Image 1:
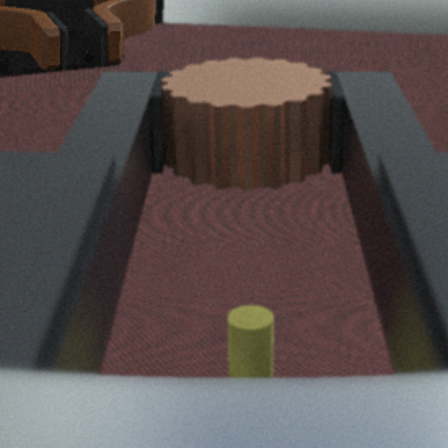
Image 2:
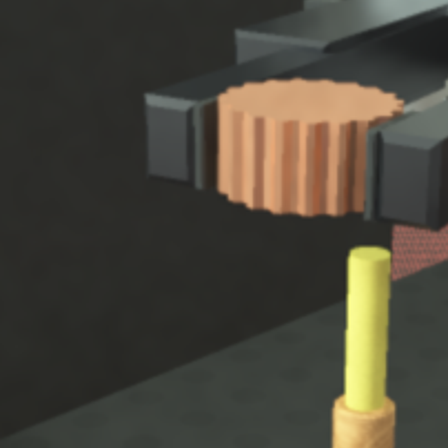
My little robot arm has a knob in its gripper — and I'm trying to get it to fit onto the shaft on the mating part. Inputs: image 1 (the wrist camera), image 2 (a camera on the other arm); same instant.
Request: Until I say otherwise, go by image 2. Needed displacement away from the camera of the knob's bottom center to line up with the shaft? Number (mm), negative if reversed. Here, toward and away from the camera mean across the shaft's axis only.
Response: 20.2
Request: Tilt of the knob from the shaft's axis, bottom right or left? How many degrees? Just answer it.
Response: Left, 1 degree
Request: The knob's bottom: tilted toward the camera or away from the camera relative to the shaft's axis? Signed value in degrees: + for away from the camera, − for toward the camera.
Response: 0
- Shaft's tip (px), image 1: [250, 317]
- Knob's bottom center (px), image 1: [247, 157]
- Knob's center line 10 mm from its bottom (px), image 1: [246, 100]
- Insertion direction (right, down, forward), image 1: [0.00, 0.97, 0.25]
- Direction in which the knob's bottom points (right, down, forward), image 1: [0.01, 0.97, 0.25]
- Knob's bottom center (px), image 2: [309, 187]
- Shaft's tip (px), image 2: [370, 253]
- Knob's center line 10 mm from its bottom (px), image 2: [310, 123]
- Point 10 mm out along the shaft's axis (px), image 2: [372, 197]
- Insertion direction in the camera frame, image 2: [-0.03, 0.92, 0.40]
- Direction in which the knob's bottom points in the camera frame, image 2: [-0.04, 0.92, 0.40]
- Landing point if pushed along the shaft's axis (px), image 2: [307, 293]
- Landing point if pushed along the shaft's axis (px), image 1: [248, 248]
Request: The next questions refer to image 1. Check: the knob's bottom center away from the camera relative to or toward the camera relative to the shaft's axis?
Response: Away
